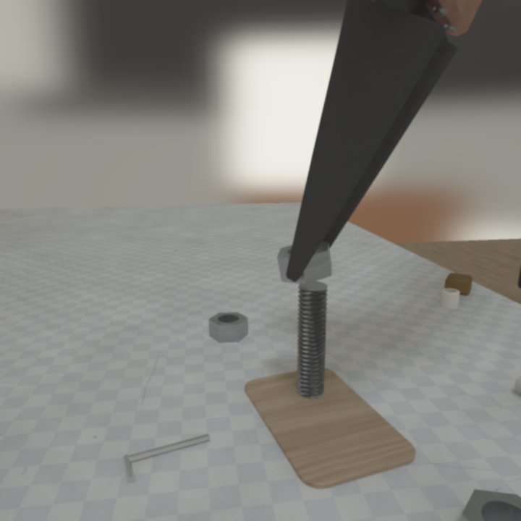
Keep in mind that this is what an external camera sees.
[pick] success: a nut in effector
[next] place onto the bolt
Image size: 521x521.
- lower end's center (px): [307, 273]
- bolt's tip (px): [313, 284]
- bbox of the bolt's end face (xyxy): [299, 281, 326, 289]
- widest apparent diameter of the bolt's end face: 27 px
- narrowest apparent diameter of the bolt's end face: 8 px
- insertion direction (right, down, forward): [0.00, 0.97, 0.25]
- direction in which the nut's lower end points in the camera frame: [0.19, 0.94, 0.30]
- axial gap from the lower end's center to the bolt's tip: 7 mm
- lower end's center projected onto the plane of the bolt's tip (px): [307, 287]
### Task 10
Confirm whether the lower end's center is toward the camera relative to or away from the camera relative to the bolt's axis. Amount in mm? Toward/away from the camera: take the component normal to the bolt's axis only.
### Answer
4 mm toward
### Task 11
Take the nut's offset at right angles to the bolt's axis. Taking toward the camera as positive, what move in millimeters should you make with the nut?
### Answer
-4 mm
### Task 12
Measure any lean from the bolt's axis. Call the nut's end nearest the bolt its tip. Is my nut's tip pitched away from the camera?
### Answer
Yes.
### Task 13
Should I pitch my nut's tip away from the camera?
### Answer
No.
